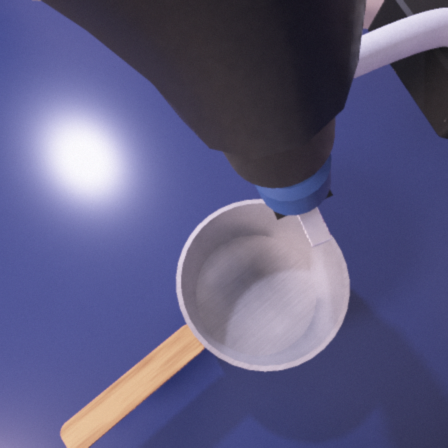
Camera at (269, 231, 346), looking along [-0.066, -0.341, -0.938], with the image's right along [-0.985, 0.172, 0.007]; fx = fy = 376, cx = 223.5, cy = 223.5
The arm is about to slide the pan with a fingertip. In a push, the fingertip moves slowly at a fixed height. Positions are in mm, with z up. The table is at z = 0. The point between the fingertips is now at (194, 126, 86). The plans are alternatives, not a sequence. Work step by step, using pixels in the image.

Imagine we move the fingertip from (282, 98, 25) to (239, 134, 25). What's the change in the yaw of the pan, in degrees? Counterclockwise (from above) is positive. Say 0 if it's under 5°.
Center of mass: (252, 292)
Path: (182, 214) to (234, 243)
Looking along the push, its line passes 30 mm left of the center of mass.
Pushing on the left turns it clockwise.
Answer: -13

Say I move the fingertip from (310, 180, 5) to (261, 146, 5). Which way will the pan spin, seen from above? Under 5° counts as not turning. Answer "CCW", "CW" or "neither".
Center of mass: (252, 292)
Path: (165, 312) to (213, 266)
Looking along the push, its line passes 43 mm left of the center of mass.
Pushing on the left turns it clockwise.
Answer: CW

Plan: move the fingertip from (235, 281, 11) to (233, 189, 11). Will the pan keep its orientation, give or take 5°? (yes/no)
Center of mass: (252, 292)
Path: (272, 422) to (253, 306)
Looking along the push, its line passes 1 mm right of the center of mass.
That leaves almost no lever to turn it.
Answer: yes
